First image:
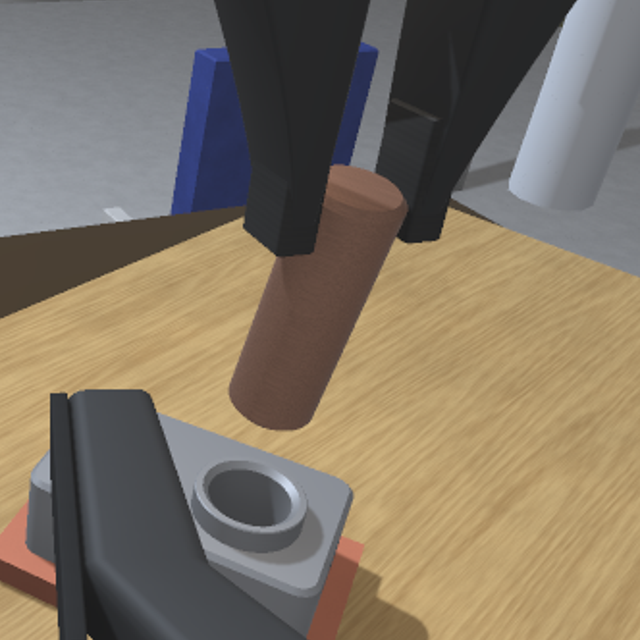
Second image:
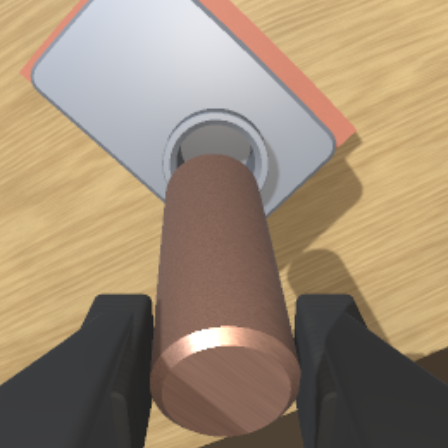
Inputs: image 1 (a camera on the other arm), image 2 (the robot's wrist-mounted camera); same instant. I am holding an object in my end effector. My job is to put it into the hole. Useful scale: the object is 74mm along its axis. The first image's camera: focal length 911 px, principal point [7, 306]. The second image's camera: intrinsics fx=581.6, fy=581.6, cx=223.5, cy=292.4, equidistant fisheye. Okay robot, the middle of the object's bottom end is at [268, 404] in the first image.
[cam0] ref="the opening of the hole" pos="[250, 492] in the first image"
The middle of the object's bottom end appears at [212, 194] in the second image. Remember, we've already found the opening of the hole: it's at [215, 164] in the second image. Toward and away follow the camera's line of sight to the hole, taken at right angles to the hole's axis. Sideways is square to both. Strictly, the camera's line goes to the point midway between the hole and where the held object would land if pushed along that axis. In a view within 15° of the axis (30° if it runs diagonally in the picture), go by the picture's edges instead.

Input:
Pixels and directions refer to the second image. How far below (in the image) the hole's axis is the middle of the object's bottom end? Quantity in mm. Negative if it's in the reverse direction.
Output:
-1

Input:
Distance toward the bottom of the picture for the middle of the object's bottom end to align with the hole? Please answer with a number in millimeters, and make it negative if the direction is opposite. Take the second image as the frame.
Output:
1
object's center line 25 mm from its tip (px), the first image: [295, 340]

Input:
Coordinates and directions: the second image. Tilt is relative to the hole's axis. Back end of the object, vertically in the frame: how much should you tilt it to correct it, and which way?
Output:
8°, up

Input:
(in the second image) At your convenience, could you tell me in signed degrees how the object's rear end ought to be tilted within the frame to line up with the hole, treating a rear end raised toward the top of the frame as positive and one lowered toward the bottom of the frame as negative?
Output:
+8°

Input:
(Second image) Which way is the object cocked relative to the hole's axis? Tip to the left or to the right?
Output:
left

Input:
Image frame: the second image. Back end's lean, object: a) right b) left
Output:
a
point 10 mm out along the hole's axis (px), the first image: [257, 467]
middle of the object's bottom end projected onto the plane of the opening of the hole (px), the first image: [247, 491]
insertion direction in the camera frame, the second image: [-0.01, -0.45, 0.89]
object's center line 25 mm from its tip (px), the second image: [215, 241]
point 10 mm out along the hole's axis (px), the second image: [215, 173]
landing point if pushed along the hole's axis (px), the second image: [212, 163]
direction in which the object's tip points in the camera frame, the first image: [-0.11, 0.77, 0.62]

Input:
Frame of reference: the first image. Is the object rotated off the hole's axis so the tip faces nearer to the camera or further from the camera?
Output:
further
